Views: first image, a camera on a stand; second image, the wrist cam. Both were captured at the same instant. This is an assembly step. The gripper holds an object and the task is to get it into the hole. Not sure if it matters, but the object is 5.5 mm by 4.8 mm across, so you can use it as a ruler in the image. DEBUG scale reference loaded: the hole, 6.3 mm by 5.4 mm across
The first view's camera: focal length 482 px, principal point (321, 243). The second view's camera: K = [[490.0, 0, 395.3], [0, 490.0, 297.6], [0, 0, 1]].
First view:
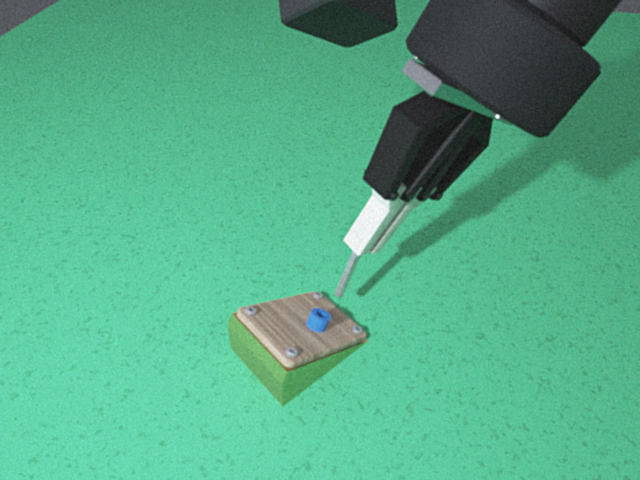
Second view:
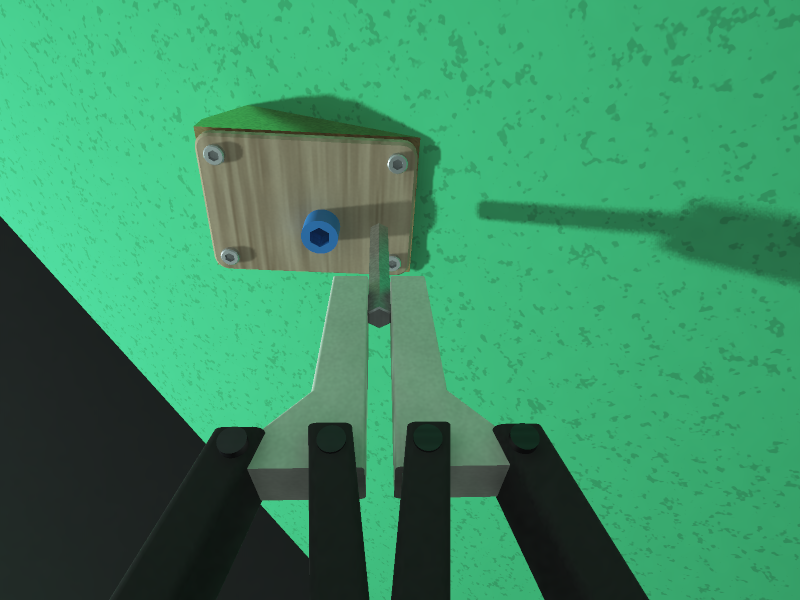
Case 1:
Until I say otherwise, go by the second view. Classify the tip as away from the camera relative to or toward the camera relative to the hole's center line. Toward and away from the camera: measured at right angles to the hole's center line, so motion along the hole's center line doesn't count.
Toward
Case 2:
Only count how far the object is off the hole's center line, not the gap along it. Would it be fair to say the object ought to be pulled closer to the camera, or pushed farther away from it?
pushed
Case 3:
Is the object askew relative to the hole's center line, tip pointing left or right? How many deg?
1 deg left
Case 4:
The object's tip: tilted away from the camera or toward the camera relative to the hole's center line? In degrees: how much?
2 deg away
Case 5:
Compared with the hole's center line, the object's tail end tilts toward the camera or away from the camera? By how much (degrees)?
2 deg toward
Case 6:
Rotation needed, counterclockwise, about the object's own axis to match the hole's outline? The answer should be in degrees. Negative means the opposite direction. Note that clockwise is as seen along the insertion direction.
-2
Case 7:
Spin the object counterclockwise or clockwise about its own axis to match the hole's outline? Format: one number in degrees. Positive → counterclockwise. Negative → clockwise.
-2
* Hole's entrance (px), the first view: (321, 314)
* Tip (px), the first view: (338, 295)
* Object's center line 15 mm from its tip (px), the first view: (348, 271)
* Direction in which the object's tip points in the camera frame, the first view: [-0.35, 0.87, 0.36]
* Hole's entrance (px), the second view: (319, 237)
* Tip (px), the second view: (379, 231)
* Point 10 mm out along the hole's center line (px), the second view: (315, 254)
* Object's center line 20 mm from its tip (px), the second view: (379, 267)
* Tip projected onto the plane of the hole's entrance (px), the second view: (379, 223)
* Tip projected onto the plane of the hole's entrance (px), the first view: (335, 302)
